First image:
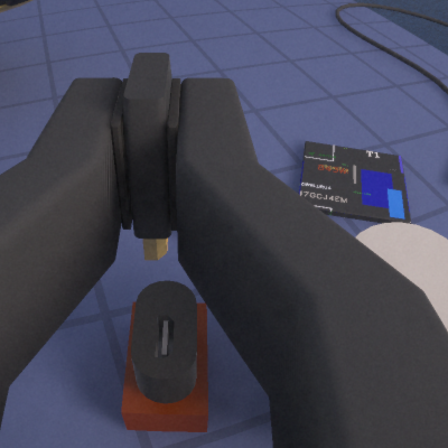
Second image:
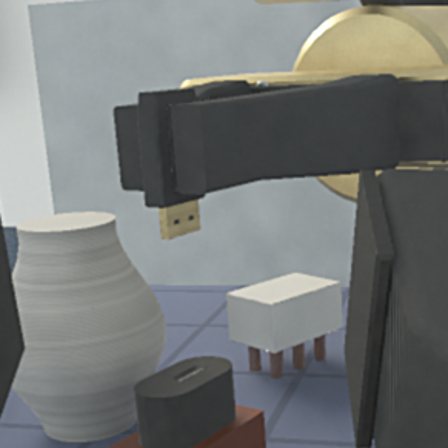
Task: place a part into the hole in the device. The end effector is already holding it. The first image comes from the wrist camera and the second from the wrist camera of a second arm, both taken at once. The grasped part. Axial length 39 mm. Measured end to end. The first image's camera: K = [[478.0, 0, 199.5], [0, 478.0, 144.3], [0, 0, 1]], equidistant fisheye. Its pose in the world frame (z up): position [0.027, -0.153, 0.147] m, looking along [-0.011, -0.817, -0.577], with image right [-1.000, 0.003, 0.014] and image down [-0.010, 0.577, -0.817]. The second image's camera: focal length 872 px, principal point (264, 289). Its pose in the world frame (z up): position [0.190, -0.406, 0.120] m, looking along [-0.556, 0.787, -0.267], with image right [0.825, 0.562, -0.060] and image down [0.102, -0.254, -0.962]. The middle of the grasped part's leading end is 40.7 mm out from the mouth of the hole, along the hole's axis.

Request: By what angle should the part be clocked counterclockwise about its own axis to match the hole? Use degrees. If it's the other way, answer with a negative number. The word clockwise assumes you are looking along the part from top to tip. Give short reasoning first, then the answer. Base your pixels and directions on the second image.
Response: Across its tip, its midline runs from (172, 233) to (185, 235)
Matched to the hole, that would run from (172, 233) to (185, 235)
So it's rolled about 0°
=> 0
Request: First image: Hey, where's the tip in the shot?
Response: (157, 236)
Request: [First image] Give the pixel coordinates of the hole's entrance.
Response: (164, 335)
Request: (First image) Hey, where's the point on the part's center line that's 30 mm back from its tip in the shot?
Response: (150, 119)
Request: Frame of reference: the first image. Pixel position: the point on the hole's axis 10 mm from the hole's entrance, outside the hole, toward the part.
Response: (163, 316)
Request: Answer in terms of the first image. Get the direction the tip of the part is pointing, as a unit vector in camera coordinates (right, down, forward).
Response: [-0.01, 0.81, 0.58]
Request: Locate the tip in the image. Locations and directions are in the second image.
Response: (178, 234)
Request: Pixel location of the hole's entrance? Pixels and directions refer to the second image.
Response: (190, 371)
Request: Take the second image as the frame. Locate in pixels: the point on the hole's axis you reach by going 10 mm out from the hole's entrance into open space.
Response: (187, 339)
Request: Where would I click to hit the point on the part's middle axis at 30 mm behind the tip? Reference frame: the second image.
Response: (169, 124)
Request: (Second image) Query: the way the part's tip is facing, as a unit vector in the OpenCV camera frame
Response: [0.05, 0.96, 0.26]
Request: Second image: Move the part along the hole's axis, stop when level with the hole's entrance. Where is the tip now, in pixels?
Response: (191, 371)
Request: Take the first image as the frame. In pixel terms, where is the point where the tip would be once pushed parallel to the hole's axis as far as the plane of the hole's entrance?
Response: (164, 336)
